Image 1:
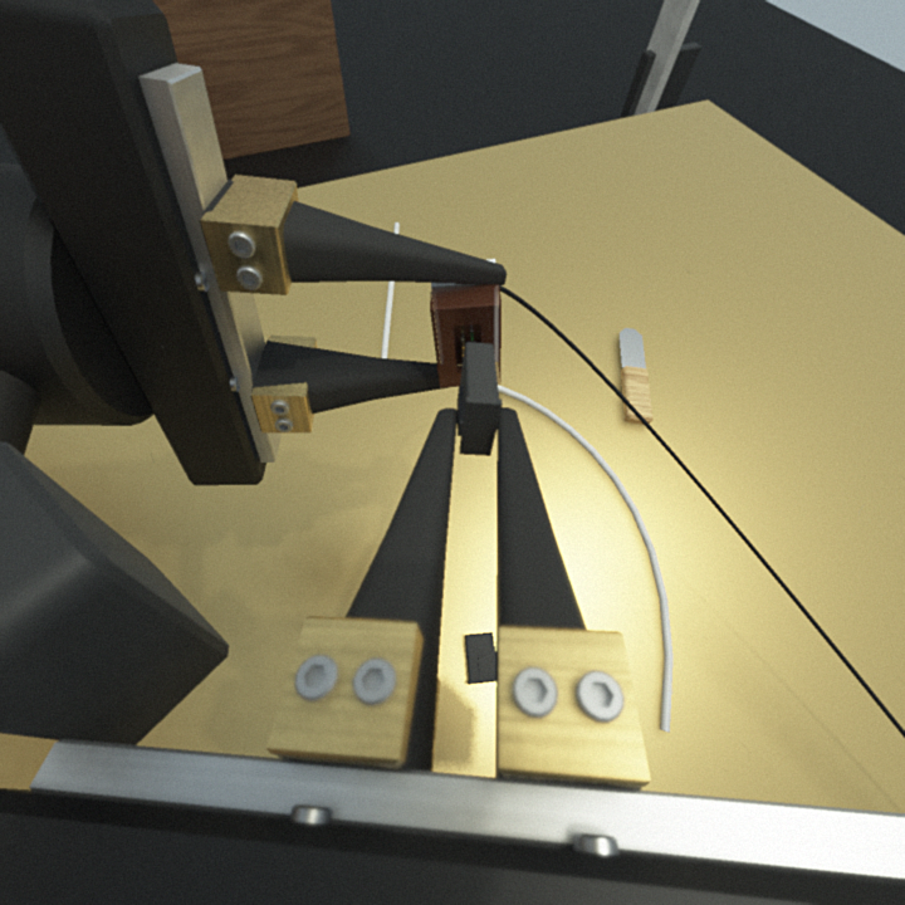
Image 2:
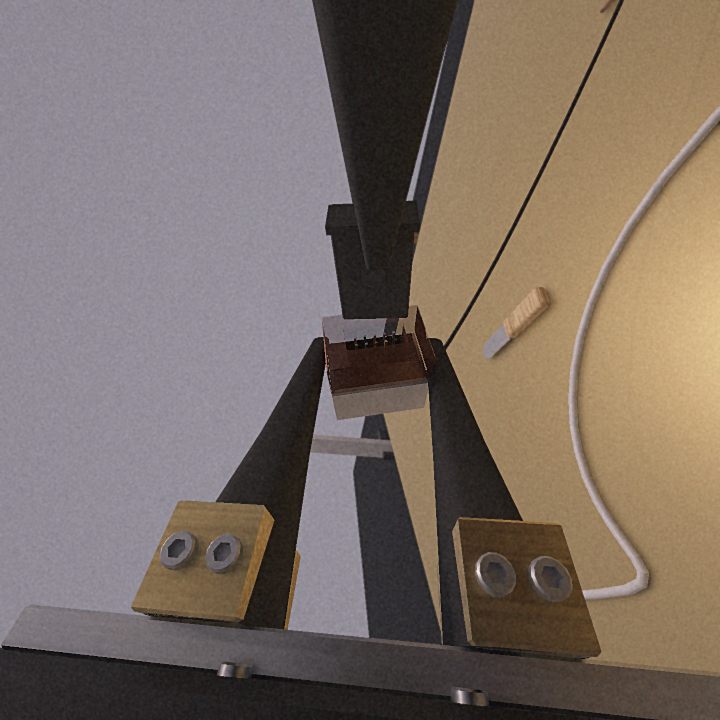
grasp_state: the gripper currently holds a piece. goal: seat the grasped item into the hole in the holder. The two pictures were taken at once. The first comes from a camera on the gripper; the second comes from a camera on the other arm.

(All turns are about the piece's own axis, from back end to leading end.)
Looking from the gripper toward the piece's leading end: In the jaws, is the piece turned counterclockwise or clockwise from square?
clockwise
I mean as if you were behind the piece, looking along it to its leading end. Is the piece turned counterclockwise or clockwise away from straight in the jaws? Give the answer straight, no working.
clockwise
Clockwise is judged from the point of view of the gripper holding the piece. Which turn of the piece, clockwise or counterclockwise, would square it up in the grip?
counterclockwise
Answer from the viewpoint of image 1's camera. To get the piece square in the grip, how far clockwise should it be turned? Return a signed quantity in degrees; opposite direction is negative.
-9
